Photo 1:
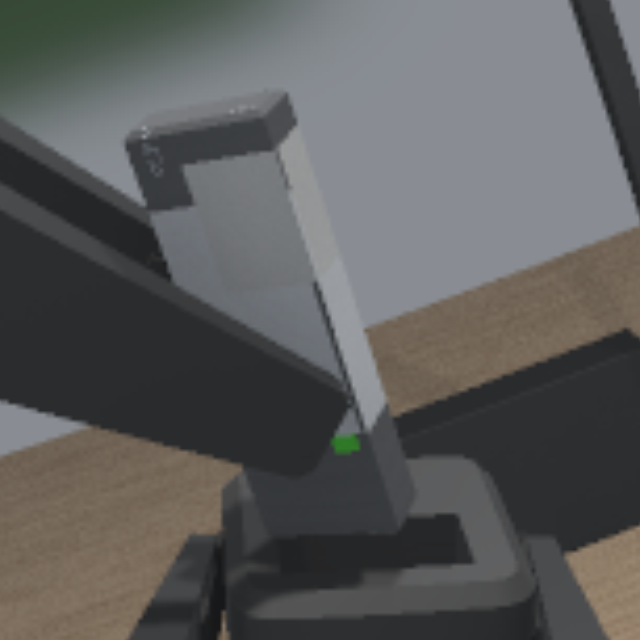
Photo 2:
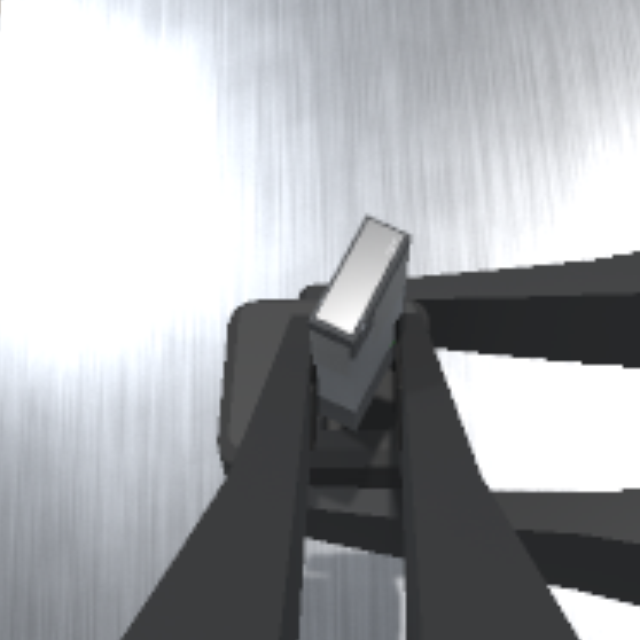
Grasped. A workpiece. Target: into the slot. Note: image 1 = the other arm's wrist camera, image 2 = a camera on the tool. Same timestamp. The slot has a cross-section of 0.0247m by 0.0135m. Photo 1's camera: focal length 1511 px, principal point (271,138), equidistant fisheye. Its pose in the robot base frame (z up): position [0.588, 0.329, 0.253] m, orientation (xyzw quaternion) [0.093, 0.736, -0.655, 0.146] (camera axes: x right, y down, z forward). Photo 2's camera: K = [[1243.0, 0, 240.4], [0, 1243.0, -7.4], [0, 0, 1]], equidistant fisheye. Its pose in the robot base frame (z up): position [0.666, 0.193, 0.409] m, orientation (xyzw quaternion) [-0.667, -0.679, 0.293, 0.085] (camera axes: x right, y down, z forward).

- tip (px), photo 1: (343,521)
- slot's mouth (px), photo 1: (372,543)
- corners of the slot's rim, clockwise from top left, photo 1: (274,522), (457,513), (475,563), (280,574)
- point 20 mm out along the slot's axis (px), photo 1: (374,403)
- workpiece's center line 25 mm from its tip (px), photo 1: (285,354)
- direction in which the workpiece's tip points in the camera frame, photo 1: [0.30, 0.91, 0.29]
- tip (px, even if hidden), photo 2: (360,380)
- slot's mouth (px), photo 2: (359,374)
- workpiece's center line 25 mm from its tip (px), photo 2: (360,341)
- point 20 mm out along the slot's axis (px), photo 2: (355,314)
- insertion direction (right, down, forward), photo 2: [0.11, 0.77, 0.63]
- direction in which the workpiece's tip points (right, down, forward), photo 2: [0.09, 0.55, 0.83]
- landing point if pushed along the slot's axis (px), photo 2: (360,391)
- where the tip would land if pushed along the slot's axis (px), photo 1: (343,545)

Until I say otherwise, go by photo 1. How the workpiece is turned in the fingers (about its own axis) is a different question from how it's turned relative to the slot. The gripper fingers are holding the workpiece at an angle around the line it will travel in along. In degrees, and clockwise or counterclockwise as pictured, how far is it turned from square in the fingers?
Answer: 27 degrees, clockwise

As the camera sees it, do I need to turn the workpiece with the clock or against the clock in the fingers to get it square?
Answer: against

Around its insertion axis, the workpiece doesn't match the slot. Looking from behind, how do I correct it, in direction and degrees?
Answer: Counter-clockwise by 27°

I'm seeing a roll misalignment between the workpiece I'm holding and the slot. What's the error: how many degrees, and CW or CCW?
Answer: 27° CW

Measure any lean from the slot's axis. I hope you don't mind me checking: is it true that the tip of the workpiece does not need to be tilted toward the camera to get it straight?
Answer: No

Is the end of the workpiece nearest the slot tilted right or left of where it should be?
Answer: right

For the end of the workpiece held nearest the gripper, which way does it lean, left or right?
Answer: left

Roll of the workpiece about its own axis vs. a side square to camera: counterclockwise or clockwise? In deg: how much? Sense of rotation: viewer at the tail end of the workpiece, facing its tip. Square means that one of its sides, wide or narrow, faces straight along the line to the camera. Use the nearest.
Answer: 30° clockwise
